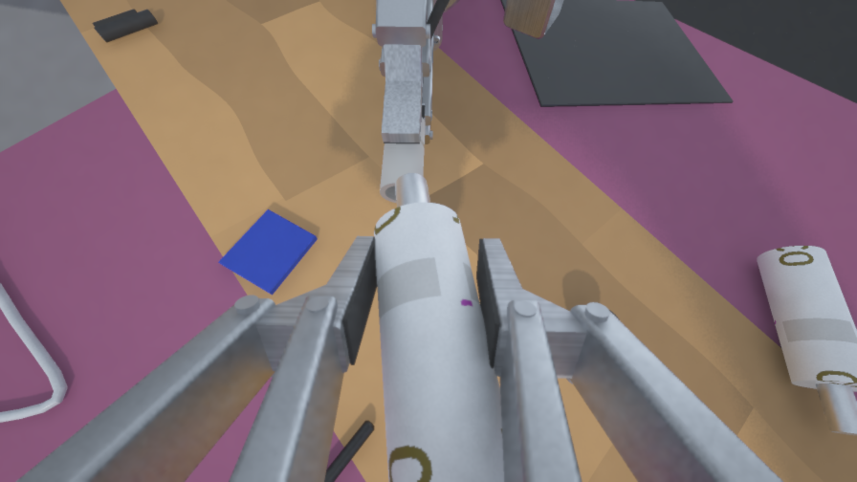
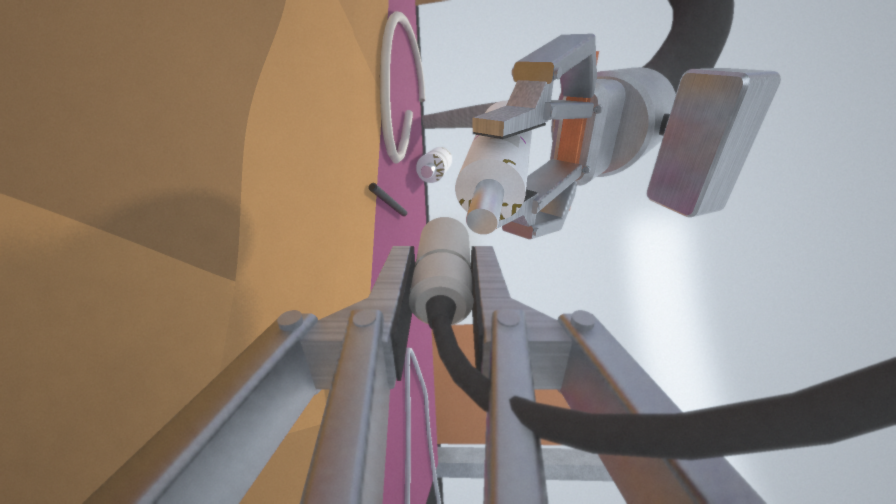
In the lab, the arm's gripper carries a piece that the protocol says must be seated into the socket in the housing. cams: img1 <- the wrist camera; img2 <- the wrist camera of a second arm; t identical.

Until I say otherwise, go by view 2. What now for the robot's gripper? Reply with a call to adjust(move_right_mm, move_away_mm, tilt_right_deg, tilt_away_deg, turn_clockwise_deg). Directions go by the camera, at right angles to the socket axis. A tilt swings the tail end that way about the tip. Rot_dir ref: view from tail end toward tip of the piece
adjust(-13.2, 4.4, -12, 10, 0)
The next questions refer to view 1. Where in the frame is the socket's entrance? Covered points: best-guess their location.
x=401, y=193
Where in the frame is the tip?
x=410, y=184
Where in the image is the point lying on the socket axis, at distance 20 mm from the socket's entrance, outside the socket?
x=397, y=240
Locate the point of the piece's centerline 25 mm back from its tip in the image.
x=419, y=241
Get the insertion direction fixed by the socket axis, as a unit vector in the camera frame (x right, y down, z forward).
[0.02, -0.93, 0.36]
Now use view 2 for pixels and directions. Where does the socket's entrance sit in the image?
x=444, y=238
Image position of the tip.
x=481, y=222
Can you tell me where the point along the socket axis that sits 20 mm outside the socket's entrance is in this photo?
x=446, y=215
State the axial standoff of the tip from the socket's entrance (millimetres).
3.1
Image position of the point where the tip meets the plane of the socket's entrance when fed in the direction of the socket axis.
x=482, y=225
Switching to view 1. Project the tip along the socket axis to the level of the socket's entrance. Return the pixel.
x=411, y=176
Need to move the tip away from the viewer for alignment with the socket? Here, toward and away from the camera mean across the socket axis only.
Yes
